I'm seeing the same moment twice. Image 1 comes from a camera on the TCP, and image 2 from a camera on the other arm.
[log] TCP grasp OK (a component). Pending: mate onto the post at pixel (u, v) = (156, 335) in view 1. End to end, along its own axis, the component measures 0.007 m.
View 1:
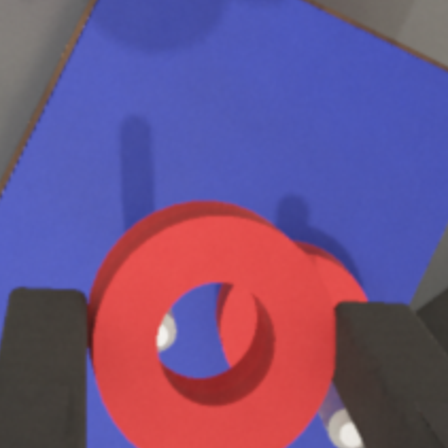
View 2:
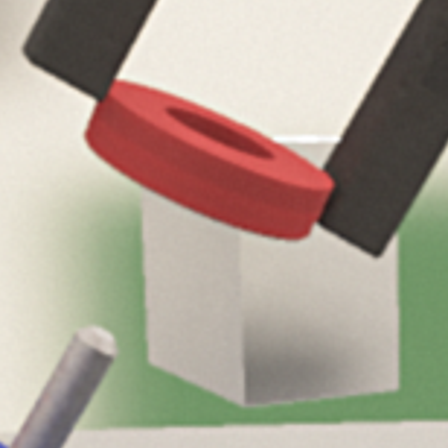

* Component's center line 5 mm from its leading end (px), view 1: [212, 336]
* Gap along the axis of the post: 2.72 cm
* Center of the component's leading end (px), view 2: [197, 185]
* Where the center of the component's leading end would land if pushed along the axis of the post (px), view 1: [179, 243]
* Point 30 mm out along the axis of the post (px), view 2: [208, 150]
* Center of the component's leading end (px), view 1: [201, 319]
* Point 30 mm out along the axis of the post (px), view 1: [174, 445]
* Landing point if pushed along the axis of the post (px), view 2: [93, 363]

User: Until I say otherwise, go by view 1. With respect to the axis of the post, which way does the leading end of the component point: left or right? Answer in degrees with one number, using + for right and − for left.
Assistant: -8

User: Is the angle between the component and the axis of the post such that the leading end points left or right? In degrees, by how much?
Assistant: Left, 8 deg
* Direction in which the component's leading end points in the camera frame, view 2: [-0.41, 0.86, 0.30]

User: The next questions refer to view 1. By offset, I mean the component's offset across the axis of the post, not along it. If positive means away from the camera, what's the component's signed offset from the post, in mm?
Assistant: -13.7 mm

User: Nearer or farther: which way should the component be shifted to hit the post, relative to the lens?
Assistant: Farther
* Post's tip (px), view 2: [102, 333]

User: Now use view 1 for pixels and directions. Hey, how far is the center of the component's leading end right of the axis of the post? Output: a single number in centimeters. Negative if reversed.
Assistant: 0.70

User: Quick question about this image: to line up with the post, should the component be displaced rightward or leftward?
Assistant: It should be displaced leftward.

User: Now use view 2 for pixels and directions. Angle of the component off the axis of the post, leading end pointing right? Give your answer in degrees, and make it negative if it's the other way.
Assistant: 7

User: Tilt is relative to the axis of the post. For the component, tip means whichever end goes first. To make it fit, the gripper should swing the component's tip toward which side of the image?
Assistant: Left

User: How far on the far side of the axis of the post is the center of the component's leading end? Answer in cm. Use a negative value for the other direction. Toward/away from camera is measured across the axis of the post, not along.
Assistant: -1.54
